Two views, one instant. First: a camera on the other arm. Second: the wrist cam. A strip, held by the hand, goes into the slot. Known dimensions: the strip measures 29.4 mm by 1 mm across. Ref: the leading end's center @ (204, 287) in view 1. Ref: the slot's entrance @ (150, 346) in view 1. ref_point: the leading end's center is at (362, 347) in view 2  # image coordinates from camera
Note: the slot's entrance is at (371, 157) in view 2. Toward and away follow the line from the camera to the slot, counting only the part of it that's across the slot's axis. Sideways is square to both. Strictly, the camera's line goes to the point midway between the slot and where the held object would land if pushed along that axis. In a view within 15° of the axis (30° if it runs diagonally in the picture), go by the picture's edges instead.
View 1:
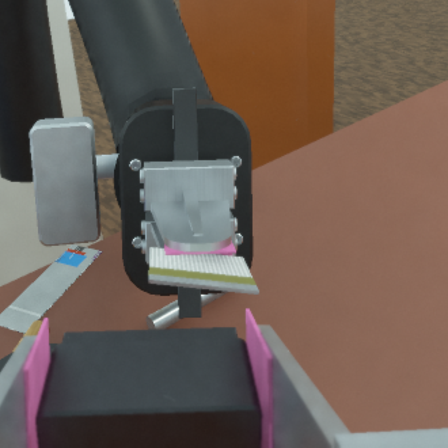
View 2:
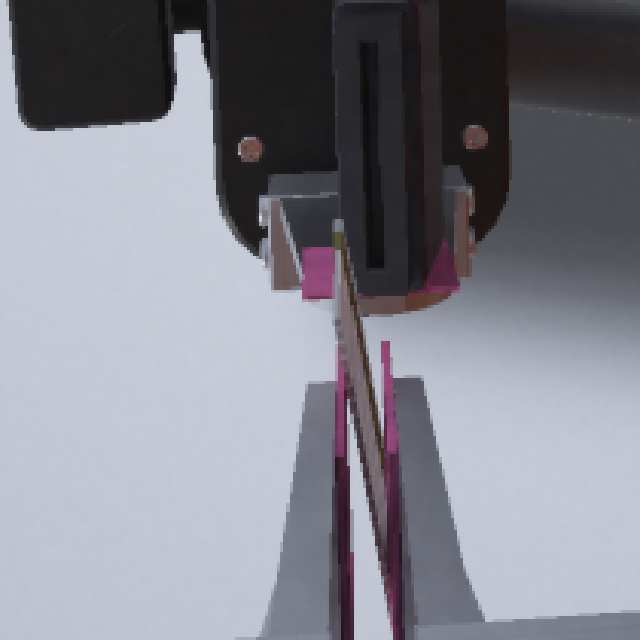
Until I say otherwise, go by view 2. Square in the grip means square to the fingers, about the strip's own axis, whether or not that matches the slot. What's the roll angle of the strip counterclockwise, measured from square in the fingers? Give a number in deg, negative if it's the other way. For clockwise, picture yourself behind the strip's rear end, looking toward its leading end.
+8
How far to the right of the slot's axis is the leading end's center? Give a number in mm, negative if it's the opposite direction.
+10.3
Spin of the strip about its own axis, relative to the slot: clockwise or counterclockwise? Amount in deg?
Counterclockwise, 8 degrees
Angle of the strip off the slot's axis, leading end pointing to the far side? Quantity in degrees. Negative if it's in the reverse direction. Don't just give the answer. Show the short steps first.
Leading end at (362, 347)
20 mm back along its center line: (364, 433)
If it were straight, that would be at (320, 435)
The difference has a component of 22.5 px to the near side
At about 9.8 px/mm, that's 22.5 / 9.8 = 2.3 mm
Its rear end leans asin(2.3 / 20) = 7° that way, so its leading end points to the far side
Answer: +7
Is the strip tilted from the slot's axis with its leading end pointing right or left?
Left
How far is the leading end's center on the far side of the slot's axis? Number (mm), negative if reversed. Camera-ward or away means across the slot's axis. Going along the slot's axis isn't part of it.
+9.9
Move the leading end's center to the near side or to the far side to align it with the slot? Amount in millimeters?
Near side, 9.9 mm
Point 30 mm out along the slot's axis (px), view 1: (151, 271)
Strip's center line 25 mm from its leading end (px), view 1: (197, 256)
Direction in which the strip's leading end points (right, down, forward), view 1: [0.02, 0.08, -1.00]
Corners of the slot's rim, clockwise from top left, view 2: (360, 42), (375, 42), (383, 270), (368, 270)
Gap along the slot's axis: 27.5 mm
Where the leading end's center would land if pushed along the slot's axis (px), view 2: (403, 260)
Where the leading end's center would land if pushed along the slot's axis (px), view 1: (214, 359)
